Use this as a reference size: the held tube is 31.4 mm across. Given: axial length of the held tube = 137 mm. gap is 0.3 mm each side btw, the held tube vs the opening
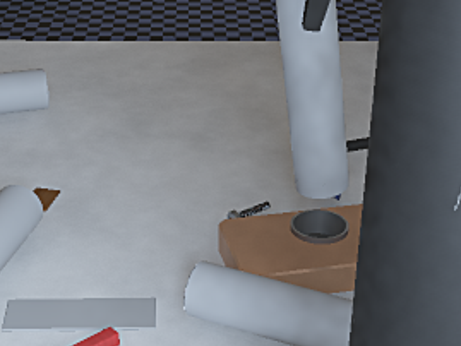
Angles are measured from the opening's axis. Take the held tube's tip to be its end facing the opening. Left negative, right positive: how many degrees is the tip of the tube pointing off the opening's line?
8°

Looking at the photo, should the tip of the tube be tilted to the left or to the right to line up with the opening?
To the left.

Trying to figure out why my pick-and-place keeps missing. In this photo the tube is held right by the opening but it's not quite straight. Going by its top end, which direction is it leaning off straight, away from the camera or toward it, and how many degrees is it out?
Toward the camera, 3°

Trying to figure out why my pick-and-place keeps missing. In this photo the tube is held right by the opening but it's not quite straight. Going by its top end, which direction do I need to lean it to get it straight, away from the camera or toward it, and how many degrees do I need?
Away from the camera, 3°
